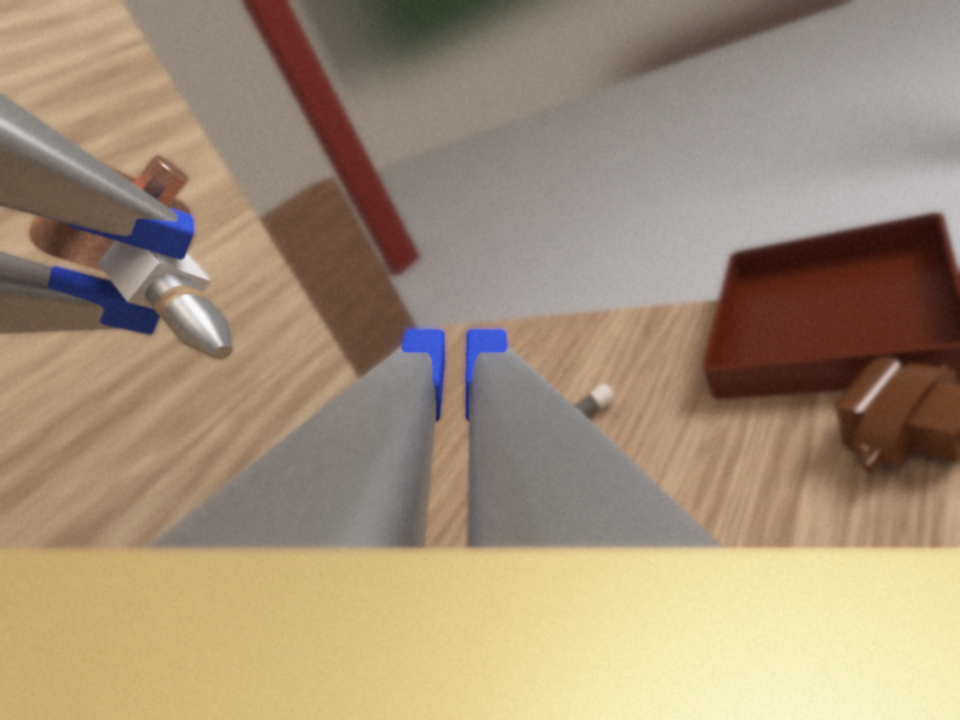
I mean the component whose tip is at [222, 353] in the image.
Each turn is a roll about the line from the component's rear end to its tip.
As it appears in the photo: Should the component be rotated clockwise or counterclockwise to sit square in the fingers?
Counterclockwise
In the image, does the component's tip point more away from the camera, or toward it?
Toward
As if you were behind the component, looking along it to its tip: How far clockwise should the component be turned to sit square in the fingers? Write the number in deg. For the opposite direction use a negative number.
19
